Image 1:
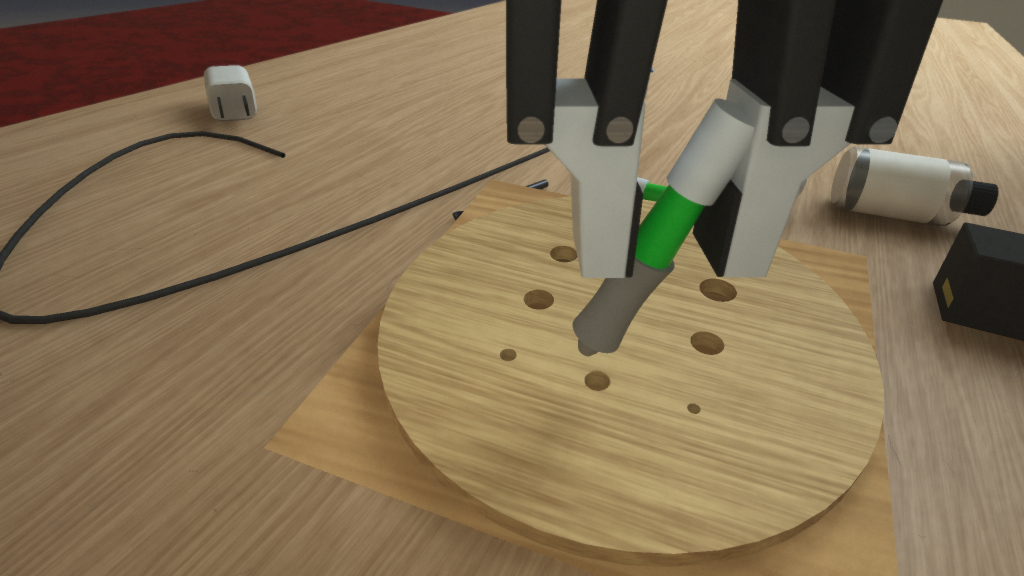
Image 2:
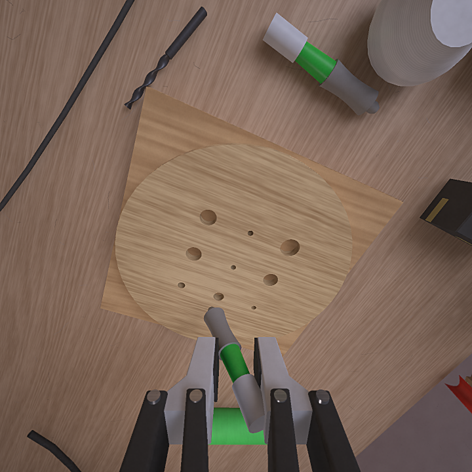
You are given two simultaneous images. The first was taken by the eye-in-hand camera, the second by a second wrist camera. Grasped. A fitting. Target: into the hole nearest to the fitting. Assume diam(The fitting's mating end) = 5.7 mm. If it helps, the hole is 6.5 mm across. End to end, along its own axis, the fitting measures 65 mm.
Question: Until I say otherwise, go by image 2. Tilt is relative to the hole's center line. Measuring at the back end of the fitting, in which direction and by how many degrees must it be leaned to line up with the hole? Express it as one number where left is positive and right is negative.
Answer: +21.0°
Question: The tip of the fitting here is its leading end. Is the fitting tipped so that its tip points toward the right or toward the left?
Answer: Its tip points toward the left.
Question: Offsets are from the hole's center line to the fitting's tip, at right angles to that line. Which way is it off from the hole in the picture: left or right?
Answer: Left
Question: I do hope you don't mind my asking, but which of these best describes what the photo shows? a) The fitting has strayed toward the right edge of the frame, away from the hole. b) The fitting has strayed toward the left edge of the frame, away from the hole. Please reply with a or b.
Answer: b
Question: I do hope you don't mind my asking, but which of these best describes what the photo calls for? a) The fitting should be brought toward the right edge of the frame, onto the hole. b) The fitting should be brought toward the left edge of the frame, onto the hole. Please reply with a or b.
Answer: a
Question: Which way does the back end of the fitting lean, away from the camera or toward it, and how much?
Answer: Toward the camera, 3.0 degrees.
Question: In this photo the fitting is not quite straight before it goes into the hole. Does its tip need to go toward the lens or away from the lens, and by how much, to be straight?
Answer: Toward the lens, 3.0°
